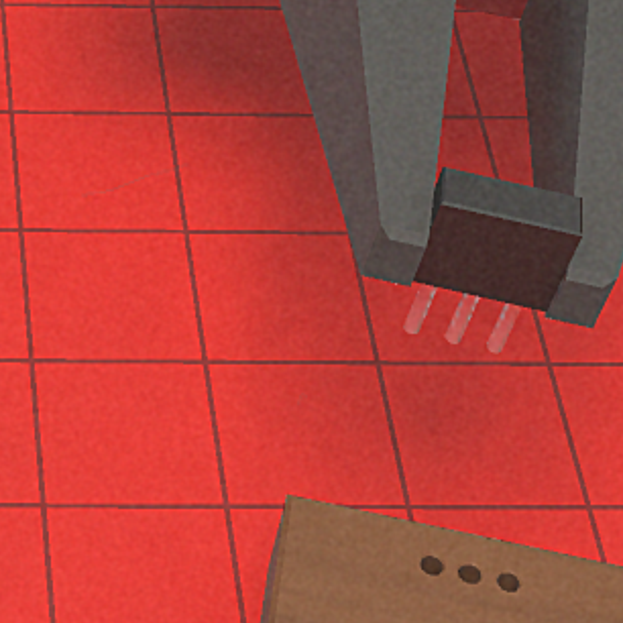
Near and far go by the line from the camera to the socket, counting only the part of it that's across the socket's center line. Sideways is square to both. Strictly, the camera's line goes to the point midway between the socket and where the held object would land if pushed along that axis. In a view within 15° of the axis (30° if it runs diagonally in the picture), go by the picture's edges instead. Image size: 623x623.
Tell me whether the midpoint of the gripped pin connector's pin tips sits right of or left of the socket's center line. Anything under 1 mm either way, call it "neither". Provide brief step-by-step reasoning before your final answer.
Tip at x=453, y=337, socket at x=470, y=572
Gap along the axis ≈ 44.4 mm
Pushed straight in, it lands at x=386, y=548
Its miss has a component of 86.7 px left
Scale that way ≈ 7.75 px/mm
Offset = 86.7 / 7.75 = 11.2 mm
Answer: Left
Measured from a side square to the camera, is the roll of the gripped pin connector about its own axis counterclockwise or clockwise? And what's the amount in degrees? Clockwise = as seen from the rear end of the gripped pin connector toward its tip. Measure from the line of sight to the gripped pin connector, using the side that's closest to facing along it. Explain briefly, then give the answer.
Across its tip, its midline runs from x=404, y=326 to x=501, y=348
Square to the camera, that would run from x=406, y=316 to x=499, y=357
So it's rolled about 15° counterclockwise
Answer: 15° counterclockwise
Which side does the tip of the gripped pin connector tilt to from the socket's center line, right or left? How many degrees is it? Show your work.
Tip at x=453, y=337
20 mm back along its center line: x=500, y=228
If it were straight, that would be at x=487, y=226
The difference has a component of 12.4 px right
At about 8.91 px/mm, that's 12.4 / 8.91 = 1.4 mm
Its rear end leans asin(1.4 / 20) = 4° that way, so its tip points left
Answer: 4° left
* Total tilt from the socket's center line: 4°
